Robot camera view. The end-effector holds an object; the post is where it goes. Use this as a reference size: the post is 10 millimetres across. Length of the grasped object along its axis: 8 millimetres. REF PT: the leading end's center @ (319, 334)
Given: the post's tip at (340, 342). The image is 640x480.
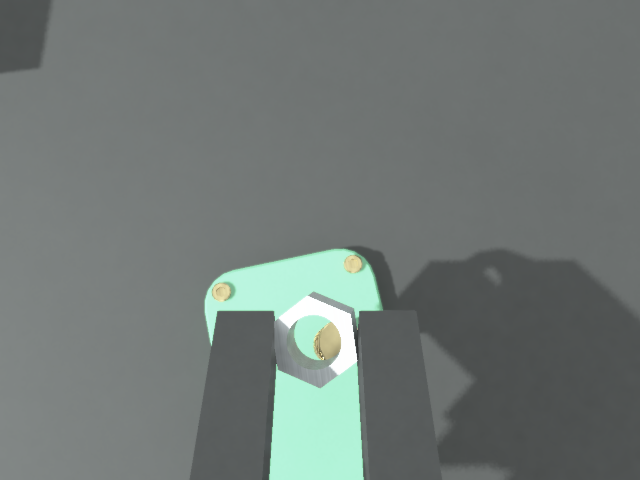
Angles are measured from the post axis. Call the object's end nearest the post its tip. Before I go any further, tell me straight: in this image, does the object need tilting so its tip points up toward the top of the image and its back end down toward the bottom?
No
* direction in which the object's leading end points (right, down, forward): [0.14, -0.03, 0.99]
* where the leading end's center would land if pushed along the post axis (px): (319, 334)

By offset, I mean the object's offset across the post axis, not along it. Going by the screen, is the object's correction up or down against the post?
The correction is down on the screen.

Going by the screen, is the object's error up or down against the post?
The error is up on the screen.
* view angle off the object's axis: 13°

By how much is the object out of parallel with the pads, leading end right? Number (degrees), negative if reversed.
+8

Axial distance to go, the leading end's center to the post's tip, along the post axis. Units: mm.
Hard to tell when looking along the axis: roughly 0 to 8 mm. A look from the side would settle it.
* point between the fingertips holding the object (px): (316, 330)
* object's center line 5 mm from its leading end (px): (316, 338)

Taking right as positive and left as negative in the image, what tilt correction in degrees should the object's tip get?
-10°
